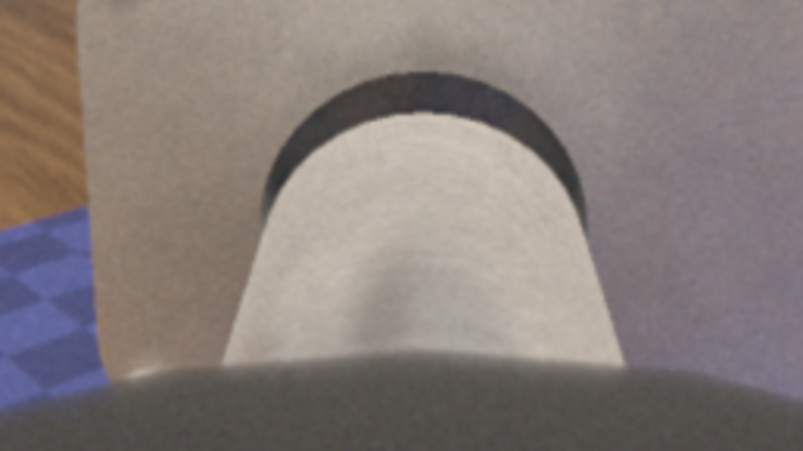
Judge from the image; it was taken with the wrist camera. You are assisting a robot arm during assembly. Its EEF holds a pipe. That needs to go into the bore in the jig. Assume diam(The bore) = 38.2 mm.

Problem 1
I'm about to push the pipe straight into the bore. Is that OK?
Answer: Yes. It's lined up and straight, so push it straight in.
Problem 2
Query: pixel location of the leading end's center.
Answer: (423, 268)
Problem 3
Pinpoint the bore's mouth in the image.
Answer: (423, 228)
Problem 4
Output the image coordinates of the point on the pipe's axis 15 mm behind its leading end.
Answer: (423, 338)
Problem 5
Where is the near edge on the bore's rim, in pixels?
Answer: (423, 71)
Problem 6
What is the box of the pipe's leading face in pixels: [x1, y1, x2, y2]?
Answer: [261, 115, 585, 413]
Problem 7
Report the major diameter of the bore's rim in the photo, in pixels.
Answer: 327 px
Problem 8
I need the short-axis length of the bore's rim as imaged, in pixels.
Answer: 303 px
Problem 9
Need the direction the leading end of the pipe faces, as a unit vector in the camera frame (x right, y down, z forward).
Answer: [0.00, -0.22, 0.97]
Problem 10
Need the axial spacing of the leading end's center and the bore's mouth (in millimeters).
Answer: 11 mm
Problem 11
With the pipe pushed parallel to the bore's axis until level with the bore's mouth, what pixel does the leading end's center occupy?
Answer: (423, 228)
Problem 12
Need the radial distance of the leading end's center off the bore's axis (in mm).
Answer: 0 mm
